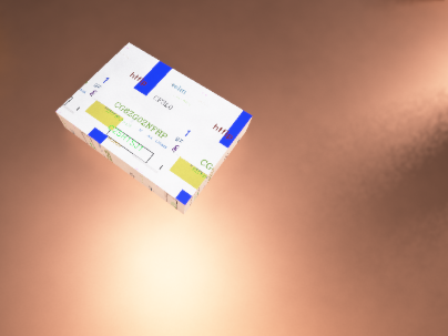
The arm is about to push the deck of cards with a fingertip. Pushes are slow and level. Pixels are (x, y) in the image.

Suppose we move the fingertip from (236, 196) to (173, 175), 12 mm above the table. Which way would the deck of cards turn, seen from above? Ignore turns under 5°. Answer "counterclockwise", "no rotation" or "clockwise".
clockwise
